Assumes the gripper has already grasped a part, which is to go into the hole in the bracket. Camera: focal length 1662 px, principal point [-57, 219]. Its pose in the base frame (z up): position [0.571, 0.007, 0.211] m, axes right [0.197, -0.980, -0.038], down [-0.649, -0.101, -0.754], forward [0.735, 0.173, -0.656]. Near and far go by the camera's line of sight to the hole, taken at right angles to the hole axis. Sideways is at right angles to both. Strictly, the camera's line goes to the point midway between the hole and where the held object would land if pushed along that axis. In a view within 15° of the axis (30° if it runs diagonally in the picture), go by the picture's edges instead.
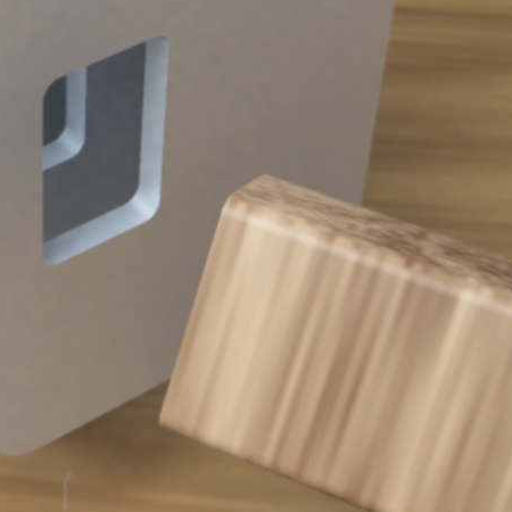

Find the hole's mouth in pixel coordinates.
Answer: [104, 154]

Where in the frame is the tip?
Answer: [213, 298]

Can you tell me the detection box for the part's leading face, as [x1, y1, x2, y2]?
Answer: [155, 171, 269, 431]

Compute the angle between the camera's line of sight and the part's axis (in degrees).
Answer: 78.7°

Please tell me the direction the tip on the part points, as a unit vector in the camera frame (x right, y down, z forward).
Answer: [-0.87, -0.33, 0.36]

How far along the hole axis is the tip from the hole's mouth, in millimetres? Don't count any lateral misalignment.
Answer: 22 mm

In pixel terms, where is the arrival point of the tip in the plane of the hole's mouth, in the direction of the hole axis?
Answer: [100, 199]

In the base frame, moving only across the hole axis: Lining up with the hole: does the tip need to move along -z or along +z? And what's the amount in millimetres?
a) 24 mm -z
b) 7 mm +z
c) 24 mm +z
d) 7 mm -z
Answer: b

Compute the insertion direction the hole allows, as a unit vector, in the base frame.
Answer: [0.72, 0.70, 0.00]

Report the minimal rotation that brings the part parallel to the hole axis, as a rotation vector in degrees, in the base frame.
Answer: [-2, 2, -28]

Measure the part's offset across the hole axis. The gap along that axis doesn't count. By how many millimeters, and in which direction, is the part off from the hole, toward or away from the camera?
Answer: 6 mm away from the camera

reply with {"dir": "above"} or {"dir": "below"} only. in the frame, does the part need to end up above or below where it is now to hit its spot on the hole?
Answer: {"dir": "above"}

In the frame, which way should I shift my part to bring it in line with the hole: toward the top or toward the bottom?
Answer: top

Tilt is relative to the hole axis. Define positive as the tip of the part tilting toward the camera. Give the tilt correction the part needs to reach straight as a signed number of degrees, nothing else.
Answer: -20.0

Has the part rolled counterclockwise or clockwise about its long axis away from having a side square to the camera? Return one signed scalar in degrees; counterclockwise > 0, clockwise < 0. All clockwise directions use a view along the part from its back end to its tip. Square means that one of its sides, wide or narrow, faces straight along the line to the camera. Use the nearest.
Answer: +17.8

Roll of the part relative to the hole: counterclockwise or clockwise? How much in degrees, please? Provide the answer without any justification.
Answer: clockwise, 28.4°

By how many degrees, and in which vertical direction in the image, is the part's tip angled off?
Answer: 20.2° down

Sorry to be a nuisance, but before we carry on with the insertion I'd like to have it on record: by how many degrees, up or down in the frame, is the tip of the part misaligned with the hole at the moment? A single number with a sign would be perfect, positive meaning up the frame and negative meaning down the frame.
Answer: -20.2°
